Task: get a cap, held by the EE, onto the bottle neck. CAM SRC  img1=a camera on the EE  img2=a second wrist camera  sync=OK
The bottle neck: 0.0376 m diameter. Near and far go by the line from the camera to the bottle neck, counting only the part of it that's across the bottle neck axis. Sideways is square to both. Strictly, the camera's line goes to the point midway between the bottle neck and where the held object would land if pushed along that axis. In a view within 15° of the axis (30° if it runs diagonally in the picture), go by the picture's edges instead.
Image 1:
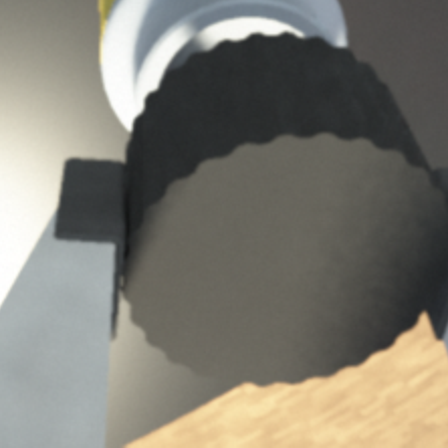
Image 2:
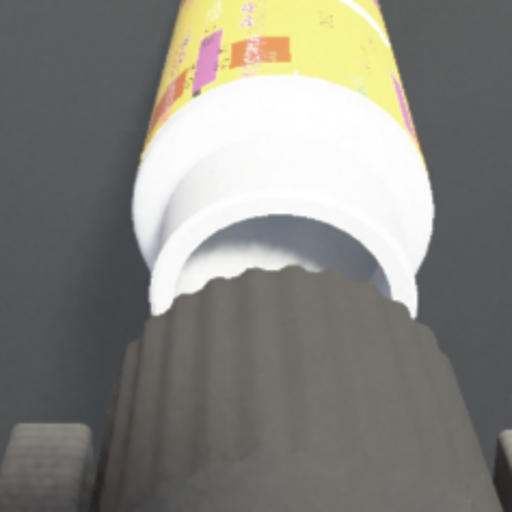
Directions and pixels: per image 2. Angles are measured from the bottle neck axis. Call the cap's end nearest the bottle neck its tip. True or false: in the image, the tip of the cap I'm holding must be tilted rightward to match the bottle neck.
True

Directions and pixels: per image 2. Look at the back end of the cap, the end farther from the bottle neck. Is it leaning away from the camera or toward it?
Toward it
